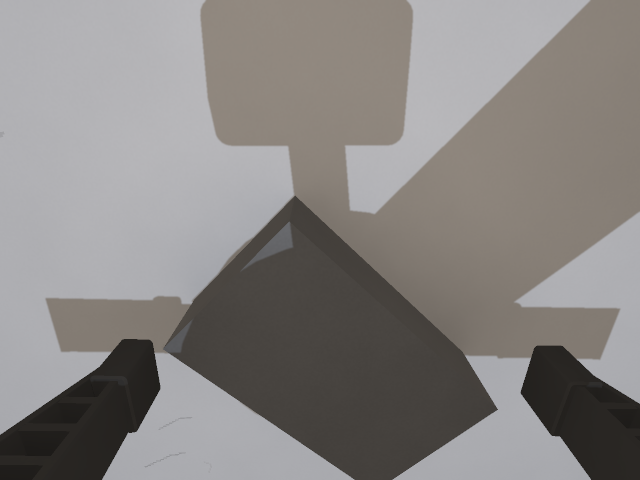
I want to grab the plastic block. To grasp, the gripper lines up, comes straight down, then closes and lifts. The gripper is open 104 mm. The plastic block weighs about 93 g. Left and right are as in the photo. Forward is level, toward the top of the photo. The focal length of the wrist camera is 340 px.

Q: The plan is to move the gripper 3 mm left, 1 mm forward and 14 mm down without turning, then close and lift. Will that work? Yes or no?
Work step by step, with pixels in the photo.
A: Open fingertips: (166, 331) and (491, 336)
Their height above the table: 9 mm
Way in: clear.
The fingers overlap it by 16 mm from their tips.
Width at the pads: 87 mm
Once gripped, the pads press on it about 10° from head-on.
Weight: about 93 g
Center of mass: (335, 350), 5 mm horizontally from the middle of where it's gripped
The pads can hold that.
Answer: Yes

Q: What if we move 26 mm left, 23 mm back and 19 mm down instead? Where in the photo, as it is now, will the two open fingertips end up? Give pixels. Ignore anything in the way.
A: (117, 380) and (410, 384)
